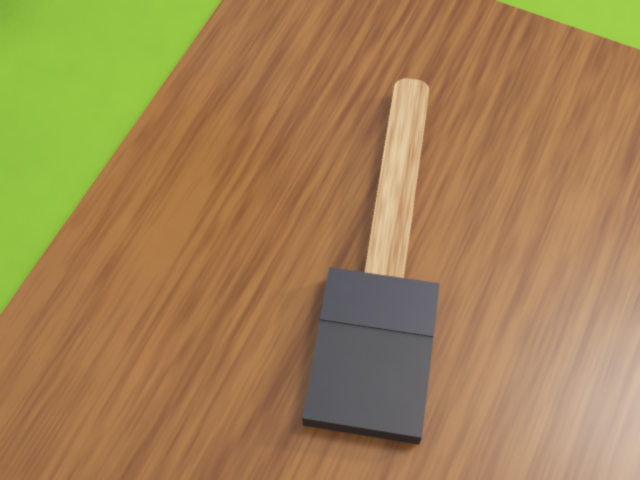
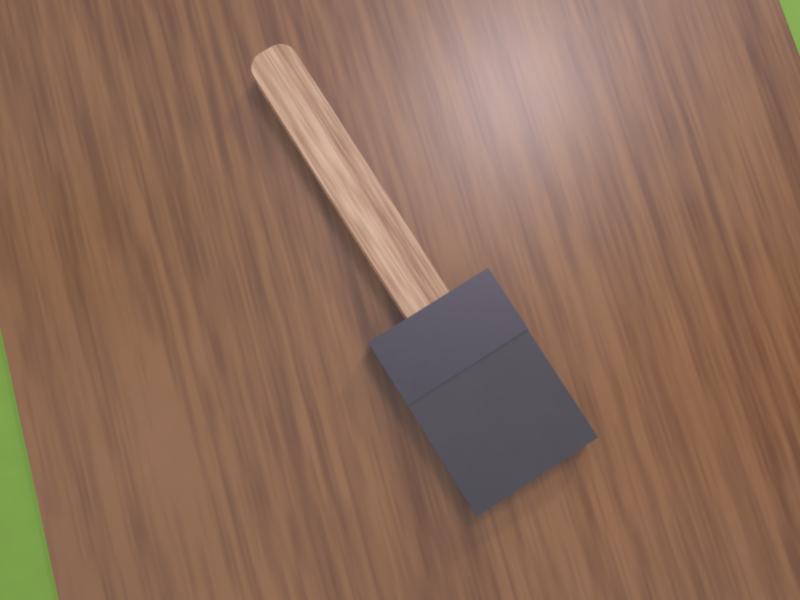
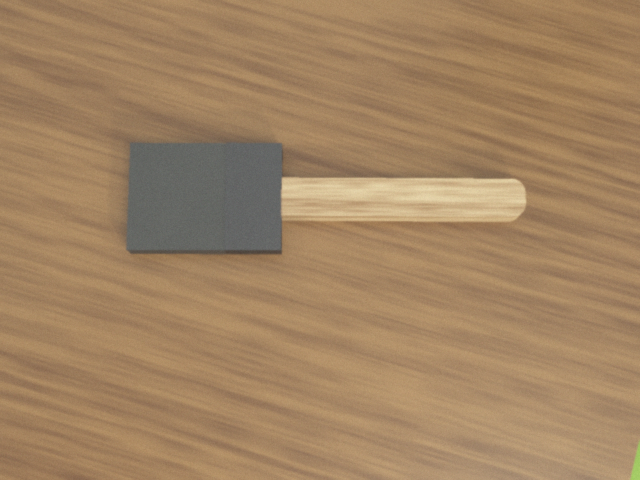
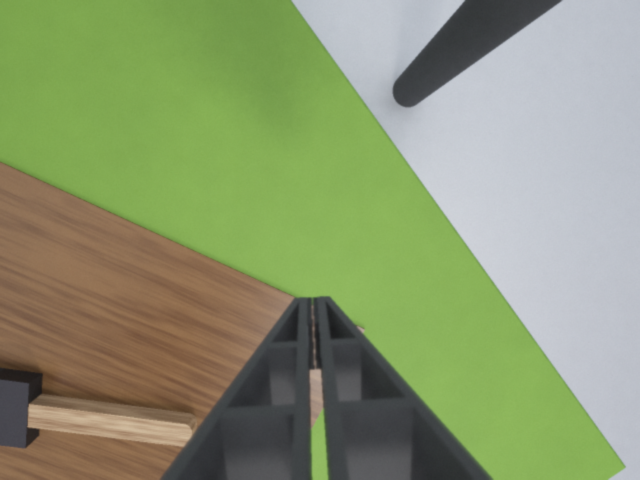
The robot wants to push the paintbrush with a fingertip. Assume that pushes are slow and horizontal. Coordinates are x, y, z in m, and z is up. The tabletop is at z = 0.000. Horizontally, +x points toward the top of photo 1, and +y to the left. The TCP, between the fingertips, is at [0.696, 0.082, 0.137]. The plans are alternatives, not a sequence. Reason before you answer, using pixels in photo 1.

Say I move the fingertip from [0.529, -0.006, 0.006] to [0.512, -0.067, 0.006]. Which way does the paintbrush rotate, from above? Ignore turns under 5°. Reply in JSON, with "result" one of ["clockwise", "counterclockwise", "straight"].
Center of mass: [383, 280]
Path: [313, 225] to [442, 255]
Looking along the push, its line passes 0.020 m left of the center of mass.
Pushing on the left turns it clockwise.
Answer: {"result": "clockwise"}

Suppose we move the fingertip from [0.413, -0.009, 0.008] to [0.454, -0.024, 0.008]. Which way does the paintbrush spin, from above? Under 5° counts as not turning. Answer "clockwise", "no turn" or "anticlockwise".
Center of mass: [383, 280]
Path: [319, 470] to [354, 374]
Looking along the push, its line passes 0.002 m right of the center of mass.
That leaves almost no lever to turn it.
Answer: no turn
